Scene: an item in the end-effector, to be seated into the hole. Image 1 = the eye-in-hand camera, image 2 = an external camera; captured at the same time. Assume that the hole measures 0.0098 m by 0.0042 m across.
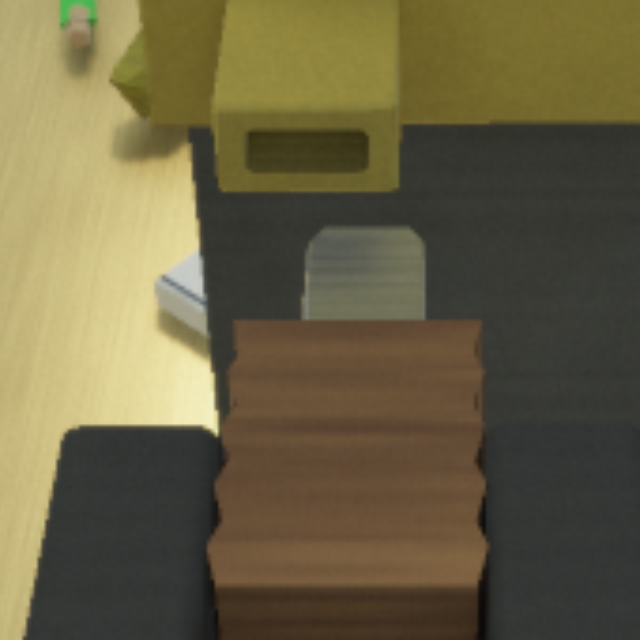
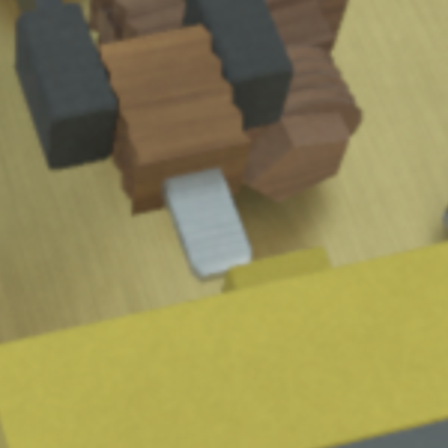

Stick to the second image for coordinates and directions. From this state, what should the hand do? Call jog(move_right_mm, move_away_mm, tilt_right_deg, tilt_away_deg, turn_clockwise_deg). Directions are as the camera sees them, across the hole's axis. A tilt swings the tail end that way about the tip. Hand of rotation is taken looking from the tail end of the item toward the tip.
jog(6.2, -4.3, 0, 0, 0)
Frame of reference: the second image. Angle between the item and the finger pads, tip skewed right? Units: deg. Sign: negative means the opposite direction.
0
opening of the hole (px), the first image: (306, 151)
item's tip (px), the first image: (367, 240)
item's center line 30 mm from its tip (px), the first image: (354, 545)
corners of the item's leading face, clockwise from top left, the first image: (321, 227), (412, 227), (412, 253), (323, 254)
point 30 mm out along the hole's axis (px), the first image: (284, 438)
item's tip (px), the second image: (225, 274)
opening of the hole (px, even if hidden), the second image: (270, 269)
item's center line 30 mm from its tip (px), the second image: (163, 106)
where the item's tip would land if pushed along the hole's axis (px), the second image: (233, 296)
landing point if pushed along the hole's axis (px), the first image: (368, 210)
